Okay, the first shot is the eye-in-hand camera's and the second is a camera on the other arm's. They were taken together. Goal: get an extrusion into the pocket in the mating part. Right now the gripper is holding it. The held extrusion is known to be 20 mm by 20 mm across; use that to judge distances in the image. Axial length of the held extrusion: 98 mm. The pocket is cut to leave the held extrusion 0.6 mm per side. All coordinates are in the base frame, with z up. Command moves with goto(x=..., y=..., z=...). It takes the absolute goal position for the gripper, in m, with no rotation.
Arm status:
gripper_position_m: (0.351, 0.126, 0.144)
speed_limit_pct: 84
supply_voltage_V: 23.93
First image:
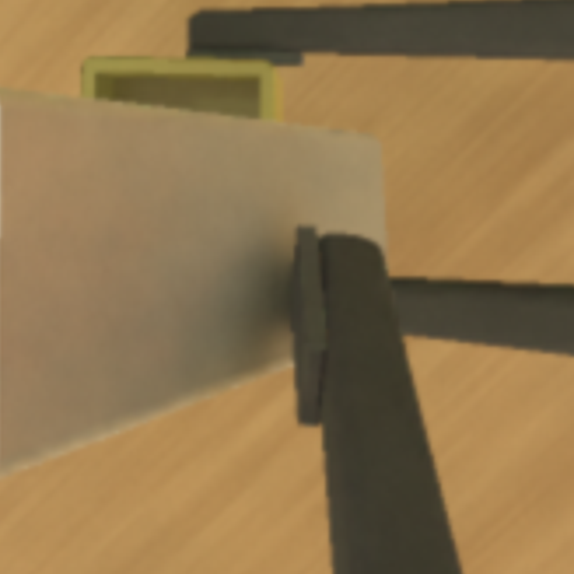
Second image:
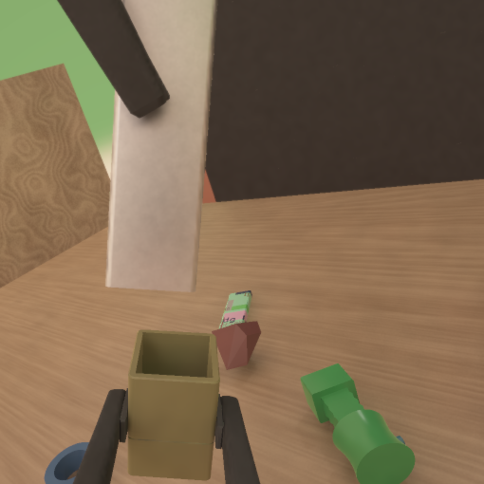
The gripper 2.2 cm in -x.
goto(x=0.329, y=0.126, z=0.144)
